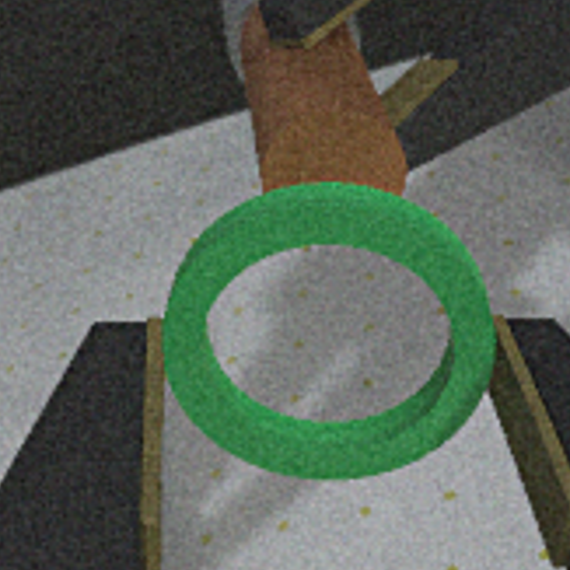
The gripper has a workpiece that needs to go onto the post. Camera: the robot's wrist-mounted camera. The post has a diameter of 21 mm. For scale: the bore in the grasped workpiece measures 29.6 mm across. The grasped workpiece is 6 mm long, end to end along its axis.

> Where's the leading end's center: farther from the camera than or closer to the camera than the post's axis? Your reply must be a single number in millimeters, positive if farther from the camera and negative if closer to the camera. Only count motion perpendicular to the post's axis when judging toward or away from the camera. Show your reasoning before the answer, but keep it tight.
Leading end at (328, 326), post at (334, 177)
Gap along the axis ≈ 30.0 mm
Pushed straight on, it lands at (303, 209)
Its miss has a component of 24.6 px farther from the camera
Scale that way ≈ 6.17 px/mm
Offset = 24.6 / 6.17 = 4.0 mm
Final answer: 4.0
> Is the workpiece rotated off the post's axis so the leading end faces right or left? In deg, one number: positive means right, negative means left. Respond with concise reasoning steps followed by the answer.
Leading end at (328, 326)
10 mm back along its center line: (327, 376)
If it were straight, that would be at (338, 376)
The difference has a component of 10.9 px left
At about 8.81 px/mm, that's 10.9 / 8.81 = 1.2 mm
Its back end leans asin(1.2 / 10) = 7° that way, so its leading end points right
Final answer: 7
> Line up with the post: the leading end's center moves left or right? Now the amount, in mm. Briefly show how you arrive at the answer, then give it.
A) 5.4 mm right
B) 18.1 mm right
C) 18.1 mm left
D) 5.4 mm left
Leading end at (328, 326), post at (334, 177)
Gap along the axis ≈ 30.0 mm
Pushed straight on, it lands at (303, 209)
Its miss has a component of 37.8 px left
Scale that way ≈ 6.97 px/mm
Offset = 37.8 / 6.97 = 5.4 mm
Final answer: A
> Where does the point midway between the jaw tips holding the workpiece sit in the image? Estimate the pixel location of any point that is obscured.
(326, 343)
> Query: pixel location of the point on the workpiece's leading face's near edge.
(292, 184)
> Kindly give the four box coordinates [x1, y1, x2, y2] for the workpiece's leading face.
[168, 182, 489, 449]
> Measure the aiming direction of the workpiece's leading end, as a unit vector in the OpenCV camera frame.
[0.12, -0.58, 0.80]
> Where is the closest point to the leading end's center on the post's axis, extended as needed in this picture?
(366, 289)
